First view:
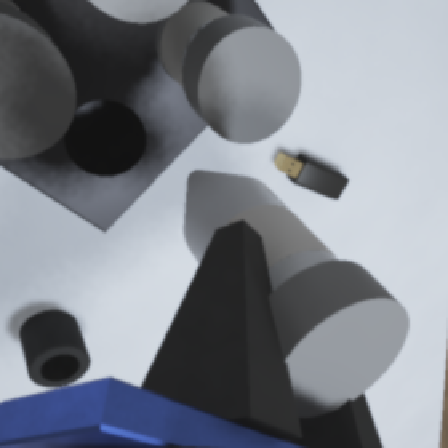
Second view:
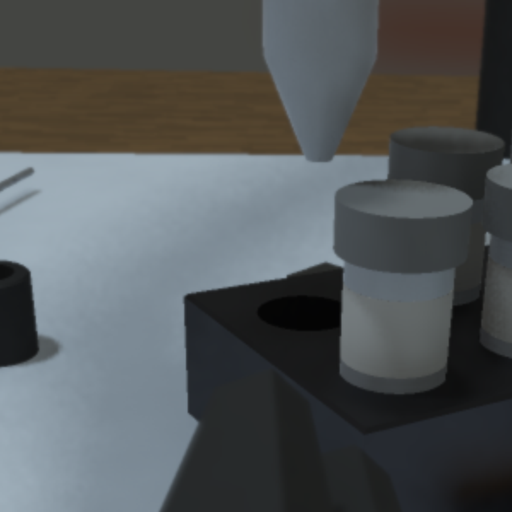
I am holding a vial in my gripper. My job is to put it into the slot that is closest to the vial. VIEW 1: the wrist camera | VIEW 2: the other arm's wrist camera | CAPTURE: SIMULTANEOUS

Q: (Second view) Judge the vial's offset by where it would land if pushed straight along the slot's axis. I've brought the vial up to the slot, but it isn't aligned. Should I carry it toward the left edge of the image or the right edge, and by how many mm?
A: The left edge, 2.5 mm
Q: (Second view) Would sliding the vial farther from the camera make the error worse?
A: No
